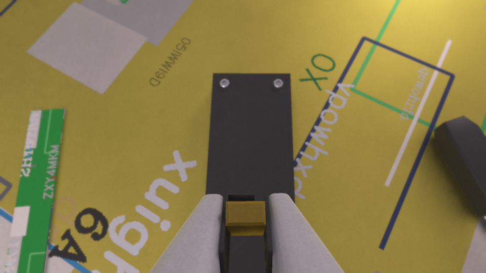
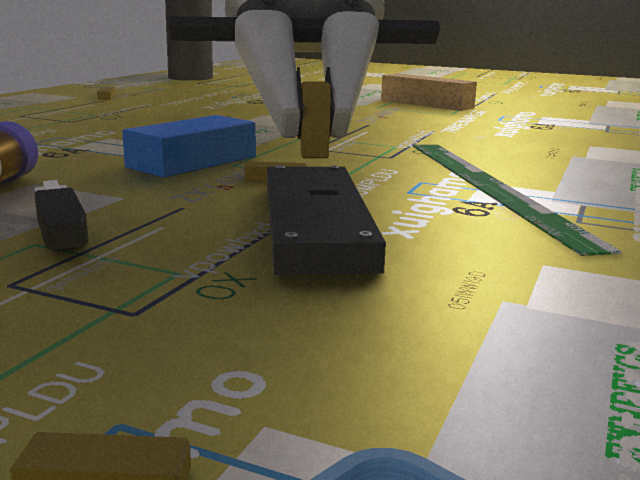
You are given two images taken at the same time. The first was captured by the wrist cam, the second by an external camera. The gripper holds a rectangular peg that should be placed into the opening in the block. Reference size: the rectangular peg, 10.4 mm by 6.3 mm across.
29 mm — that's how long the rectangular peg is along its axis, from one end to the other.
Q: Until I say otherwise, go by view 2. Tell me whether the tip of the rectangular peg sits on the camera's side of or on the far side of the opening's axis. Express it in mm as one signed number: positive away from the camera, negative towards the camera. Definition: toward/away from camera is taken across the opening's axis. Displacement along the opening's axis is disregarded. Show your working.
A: Bottom at [314, 157], opening at [324, 192]
Gap along the axis ≈ 11.5 mm
Pushed straight in, it lands at [313, 185]
Its miss has a component of 6.4 px away from the camera
Scale that way ≈ 0.67 px/mm
Offset = 6.4 / 0.67 = 9.6 mm
Final answer: 9.6

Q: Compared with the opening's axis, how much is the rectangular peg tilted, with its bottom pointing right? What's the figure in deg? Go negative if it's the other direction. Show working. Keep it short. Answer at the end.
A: Bottom at [314, 157]
20 mm back along its center line: [315, 105]
If it were straight, that would be at [315, 105]
The difference has a component of 0.0 px right
At about 2.63 px/mm, that's 0.0 / 2.63 = 0.0 mm
Its upper end leans asin(0.0 / 20) = 0° that way
Final answer: 0

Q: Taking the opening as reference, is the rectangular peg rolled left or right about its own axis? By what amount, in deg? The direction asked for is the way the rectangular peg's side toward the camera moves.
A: Right, 2°
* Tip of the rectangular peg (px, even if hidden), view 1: [247, 226]
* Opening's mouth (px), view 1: [240, 203]
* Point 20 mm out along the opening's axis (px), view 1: [237, 191]
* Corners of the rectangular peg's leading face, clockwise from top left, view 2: [302, 155], [325, 155], [326, 158], [303, 158]
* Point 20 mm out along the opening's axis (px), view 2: [325, 140]
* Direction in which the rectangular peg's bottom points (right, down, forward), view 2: [-0.02, 0.95, 0.33]
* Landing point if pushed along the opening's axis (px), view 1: [247, 229]
